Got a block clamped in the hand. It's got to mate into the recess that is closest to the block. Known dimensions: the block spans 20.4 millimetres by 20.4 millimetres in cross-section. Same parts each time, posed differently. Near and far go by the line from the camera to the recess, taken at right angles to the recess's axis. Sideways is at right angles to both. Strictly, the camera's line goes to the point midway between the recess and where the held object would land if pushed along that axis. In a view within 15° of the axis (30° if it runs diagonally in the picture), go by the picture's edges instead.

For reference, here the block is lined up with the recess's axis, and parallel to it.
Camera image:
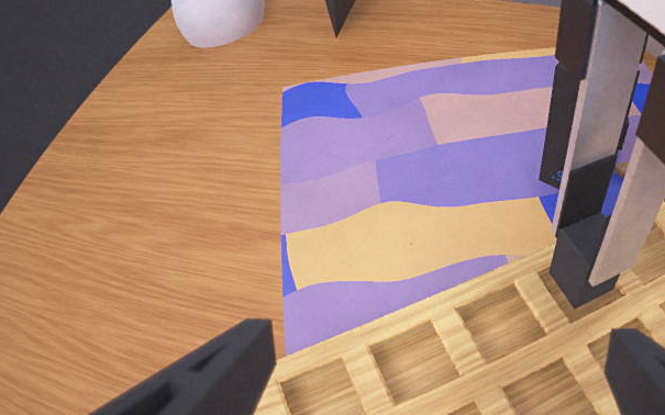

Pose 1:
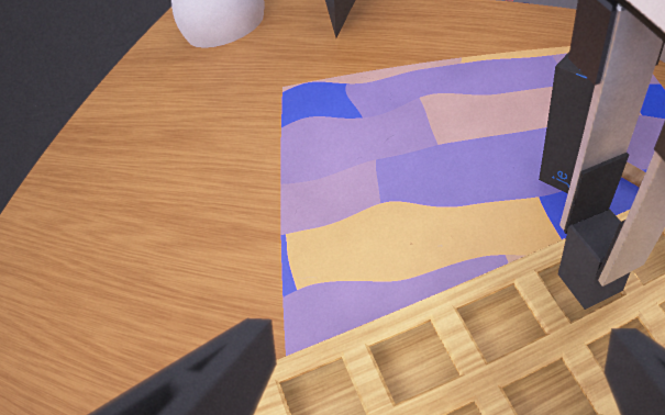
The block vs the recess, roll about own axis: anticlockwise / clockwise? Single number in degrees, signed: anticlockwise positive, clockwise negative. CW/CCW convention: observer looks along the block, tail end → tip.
0

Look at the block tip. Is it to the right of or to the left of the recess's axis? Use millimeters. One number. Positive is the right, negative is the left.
4.1

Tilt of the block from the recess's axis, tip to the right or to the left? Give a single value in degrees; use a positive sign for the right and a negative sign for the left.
2
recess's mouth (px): (580,282)

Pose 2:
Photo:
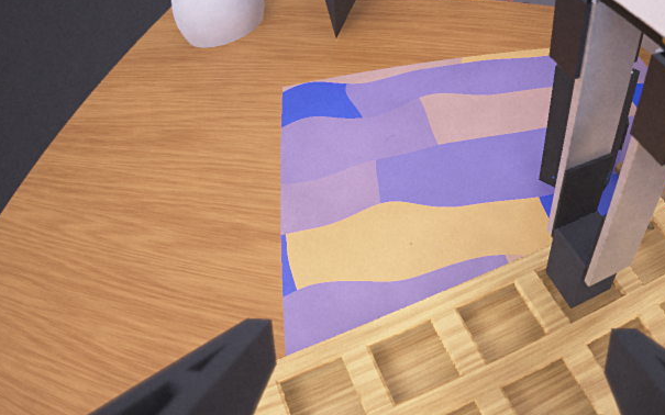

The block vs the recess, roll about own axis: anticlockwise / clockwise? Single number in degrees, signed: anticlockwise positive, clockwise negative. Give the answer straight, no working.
0

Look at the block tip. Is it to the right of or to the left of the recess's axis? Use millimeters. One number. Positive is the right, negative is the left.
-1.4

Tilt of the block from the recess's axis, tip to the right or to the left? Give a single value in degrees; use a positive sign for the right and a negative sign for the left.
0
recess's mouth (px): (580,282)

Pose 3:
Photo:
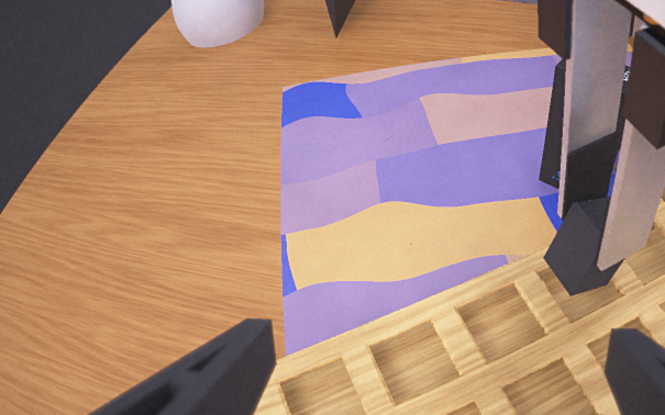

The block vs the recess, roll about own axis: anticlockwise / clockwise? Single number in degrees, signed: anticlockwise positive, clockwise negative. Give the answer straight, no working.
0

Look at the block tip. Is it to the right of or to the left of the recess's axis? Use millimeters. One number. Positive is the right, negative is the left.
-3.7

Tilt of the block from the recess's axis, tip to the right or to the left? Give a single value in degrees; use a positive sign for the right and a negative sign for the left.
-11
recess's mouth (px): (580,282)
